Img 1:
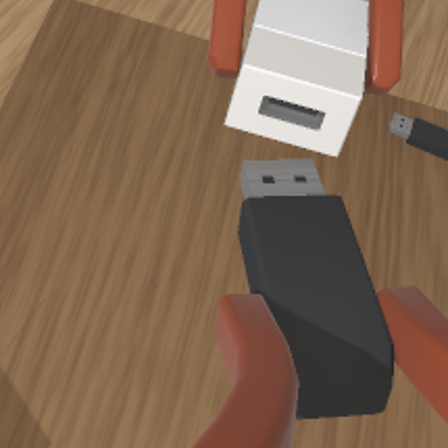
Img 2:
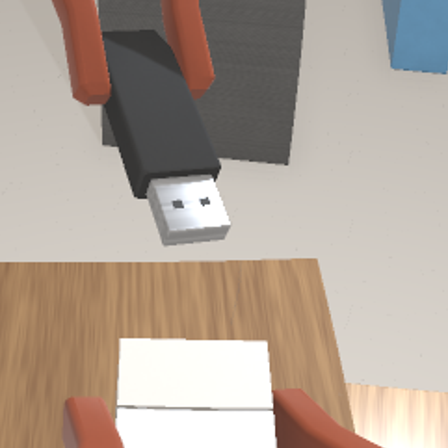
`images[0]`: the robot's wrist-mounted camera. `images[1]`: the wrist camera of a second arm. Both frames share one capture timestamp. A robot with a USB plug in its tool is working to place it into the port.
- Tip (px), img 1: (276, 170)
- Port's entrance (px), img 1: (291, 113)
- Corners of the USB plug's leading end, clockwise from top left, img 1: (242, 159), (313, 158), (309, 180), (239, 181)
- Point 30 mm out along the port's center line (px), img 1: (269, 225)
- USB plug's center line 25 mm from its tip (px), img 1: (305, 269)
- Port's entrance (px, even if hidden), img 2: (189, 367)
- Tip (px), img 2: (197, 236)
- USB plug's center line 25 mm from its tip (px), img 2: (159, 131)
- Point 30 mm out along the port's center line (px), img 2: (185, 236)
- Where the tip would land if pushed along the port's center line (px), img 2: (202, 343)
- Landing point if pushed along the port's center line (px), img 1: (293, 84)

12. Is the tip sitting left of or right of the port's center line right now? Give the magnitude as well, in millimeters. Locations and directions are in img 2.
2.3 mm right

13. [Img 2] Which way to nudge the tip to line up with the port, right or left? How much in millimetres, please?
2.3 mm left

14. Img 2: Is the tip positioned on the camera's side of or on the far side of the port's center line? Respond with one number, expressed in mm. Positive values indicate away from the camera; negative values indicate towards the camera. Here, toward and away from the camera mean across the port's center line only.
-6.4

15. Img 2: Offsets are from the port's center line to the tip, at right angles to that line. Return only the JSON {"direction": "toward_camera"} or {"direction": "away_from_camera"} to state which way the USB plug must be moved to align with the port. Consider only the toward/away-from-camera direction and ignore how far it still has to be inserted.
{"direction": "away_from_camera"}

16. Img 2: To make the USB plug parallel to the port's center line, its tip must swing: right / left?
Left

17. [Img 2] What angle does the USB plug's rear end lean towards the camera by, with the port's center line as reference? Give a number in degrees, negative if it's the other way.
+12

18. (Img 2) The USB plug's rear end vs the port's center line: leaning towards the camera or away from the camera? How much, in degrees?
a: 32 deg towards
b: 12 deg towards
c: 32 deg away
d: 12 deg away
b

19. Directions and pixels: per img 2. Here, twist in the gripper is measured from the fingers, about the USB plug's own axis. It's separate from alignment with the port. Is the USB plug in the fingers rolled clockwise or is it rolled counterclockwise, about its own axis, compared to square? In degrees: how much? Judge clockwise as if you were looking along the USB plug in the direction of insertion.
0 deg

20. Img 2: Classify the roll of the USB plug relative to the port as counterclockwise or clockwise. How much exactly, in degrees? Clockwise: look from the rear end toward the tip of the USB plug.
8 deg counterclockwise
